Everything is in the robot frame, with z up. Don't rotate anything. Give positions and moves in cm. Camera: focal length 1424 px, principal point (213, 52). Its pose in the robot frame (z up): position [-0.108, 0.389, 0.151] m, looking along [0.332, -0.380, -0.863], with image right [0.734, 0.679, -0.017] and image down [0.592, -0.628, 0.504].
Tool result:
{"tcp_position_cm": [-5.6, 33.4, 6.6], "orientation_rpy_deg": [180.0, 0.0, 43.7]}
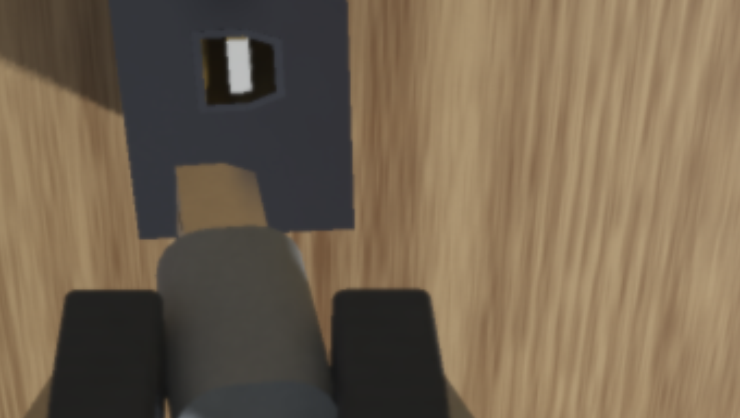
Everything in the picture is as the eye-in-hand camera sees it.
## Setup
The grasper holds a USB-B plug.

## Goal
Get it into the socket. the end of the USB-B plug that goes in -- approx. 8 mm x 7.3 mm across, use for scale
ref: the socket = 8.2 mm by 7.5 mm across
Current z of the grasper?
6.6
